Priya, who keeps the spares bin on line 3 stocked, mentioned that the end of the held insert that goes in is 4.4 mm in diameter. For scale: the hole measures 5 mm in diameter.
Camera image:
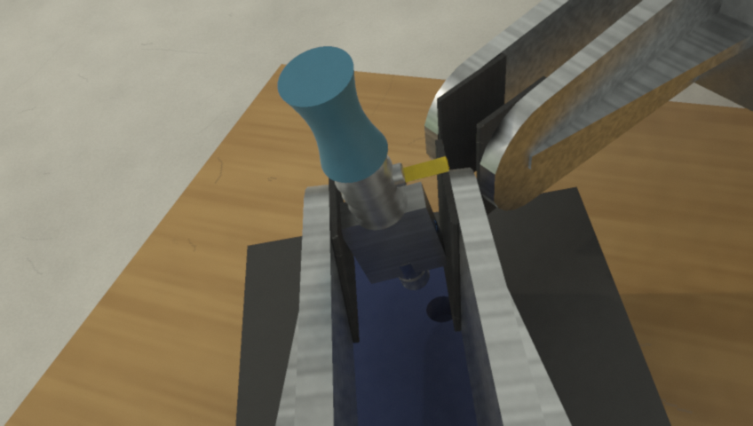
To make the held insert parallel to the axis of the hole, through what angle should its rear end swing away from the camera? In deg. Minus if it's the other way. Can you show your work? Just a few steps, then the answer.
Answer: Tip at [416, 278]
30 mm back along its center line: [355, 156]
If it were straight, that would be at [381, 120]
The difference has a component of 25.8 px nearer to the camera
At about 5.48 px/mm, that's 25.8 / 5.48 = 4.7 mm
Its rear end leans asin(4.7 / 30) = 9° that way, so its tip points further from the camera
Final answer: +9
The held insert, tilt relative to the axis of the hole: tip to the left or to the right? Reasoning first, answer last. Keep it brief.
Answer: Tip at [416, 278]
30 mm back along its center line: [355, 156]
If it were straight, that would be at [381, 120]
The difference has a component of 31.8 px to the left
At about 8.6 px/mm, that's 31.8 / 8.6 = 3.7 mm
Its rear end leans asin(3.7 / 30) = 7° that way, so its tip points to the right
Final answer: Right
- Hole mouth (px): [442, 309]
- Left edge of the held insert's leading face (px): [403, 281]
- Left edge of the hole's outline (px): [426, 312]
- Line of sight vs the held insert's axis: 31 deg
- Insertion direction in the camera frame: [0.18, 0.68, 0.71]
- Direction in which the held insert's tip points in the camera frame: [0.28, 0.54, 0.80]
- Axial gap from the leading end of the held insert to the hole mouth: 8.5 mm
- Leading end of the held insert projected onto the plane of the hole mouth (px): [423, 312]
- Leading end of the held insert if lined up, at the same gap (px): [435, 274]
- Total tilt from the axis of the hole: 12 deg
